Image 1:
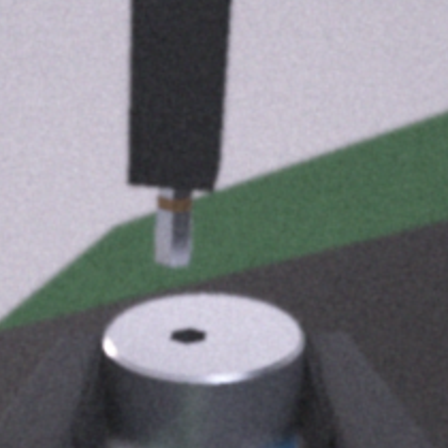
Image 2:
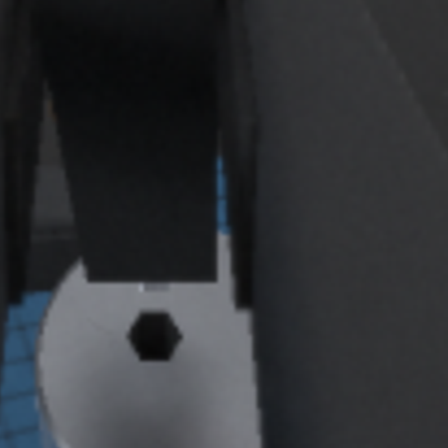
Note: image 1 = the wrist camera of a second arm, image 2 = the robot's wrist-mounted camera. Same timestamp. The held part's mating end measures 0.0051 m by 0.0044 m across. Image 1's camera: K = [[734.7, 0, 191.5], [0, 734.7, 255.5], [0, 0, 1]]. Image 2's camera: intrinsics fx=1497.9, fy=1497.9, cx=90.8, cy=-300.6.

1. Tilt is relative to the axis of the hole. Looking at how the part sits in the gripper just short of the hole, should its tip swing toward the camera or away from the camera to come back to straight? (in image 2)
Its tip should swing 4° toward the camera.

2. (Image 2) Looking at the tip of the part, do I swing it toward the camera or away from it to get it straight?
Toward

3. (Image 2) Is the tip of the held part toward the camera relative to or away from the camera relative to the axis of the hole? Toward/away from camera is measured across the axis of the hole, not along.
Away

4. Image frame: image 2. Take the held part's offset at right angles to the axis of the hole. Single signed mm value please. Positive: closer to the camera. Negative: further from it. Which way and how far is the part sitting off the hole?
-2
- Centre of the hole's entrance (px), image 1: [188, 335]
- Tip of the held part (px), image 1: [172, 259]
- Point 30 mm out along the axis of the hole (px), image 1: [185, 118]
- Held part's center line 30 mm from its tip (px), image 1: [183, 26]
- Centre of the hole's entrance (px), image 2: [154, 336]
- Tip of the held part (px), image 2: [156, 269]
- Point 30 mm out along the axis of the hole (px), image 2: [159, 199]
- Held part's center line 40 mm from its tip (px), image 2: [138, 79]
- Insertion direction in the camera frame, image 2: [0.01, 0.70, 0.72]
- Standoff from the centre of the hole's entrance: 11 mm
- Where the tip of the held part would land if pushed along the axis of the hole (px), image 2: [154, 316]
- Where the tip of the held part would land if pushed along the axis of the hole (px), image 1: [174, 335]
